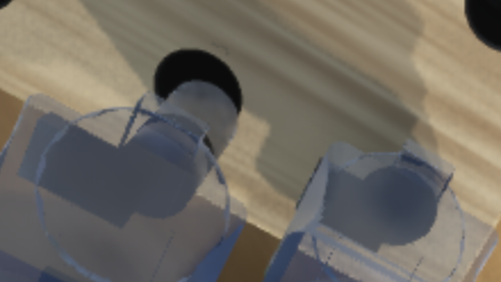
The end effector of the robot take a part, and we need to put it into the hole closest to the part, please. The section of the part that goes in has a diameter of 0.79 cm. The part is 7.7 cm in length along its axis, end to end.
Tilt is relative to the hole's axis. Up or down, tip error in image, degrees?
Up 2°
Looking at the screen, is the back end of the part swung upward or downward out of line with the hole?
downward
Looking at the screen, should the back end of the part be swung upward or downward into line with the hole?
upward
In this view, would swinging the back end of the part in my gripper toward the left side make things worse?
Yes
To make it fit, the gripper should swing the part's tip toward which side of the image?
Left
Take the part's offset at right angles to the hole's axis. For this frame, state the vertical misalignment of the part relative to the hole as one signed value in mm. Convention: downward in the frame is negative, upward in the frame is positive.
-2.4 mm
